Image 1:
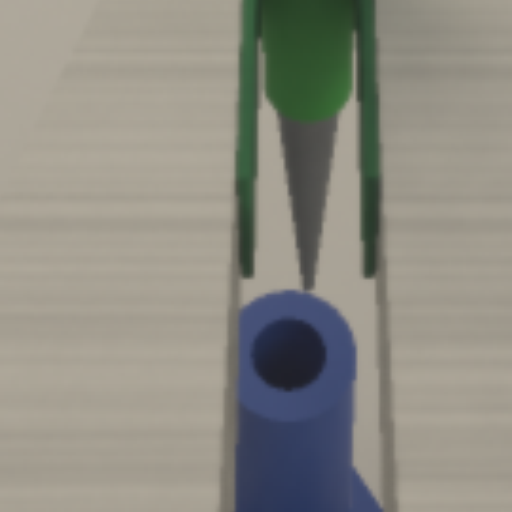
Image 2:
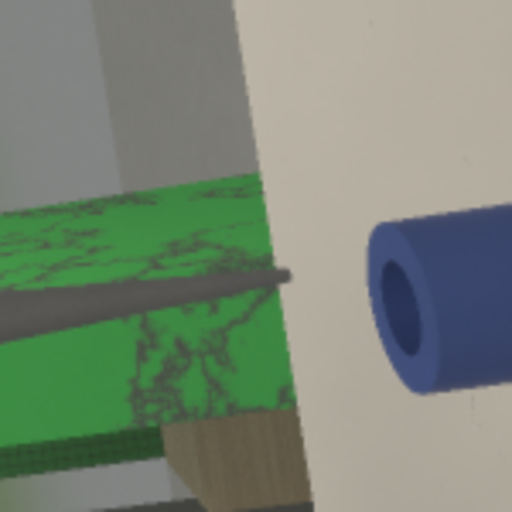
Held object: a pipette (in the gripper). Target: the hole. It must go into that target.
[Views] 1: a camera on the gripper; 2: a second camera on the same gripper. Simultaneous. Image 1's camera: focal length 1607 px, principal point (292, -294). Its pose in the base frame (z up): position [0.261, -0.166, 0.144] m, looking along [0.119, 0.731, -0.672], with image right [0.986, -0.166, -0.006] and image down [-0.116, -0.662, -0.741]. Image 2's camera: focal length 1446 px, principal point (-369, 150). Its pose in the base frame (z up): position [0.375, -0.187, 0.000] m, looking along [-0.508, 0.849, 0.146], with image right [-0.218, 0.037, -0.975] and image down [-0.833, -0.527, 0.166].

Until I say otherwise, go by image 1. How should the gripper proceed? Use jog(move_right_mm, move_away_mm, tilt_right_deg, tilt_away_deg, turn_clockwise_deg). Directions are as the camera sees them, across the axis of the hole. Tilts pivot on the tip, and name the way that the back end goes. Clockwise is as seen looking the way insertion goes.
jog(-2.5, -4.1, 0, 0, 0)
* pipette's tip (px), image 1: (308, 286)
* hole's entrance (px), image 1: (288, 353)
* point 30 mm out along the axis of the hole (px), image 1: (286, 229)
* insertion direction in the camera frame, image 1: [0.01, 0.74, 0.67]
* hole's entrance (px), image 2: (400, 307)
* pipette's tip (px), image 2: (289, 274)
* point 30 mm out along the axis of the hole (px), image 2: (85, 352)
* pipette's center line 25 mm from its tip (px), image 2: (33, 312)
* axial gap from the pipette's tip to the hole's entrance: 0.0092 m
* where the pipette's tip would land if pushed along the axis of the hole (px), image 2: (387, 260)
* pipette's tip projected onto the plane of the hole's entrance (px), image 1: (308, 322)

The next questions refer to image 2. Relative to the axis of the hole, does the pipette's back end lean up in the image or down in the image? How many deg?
0°
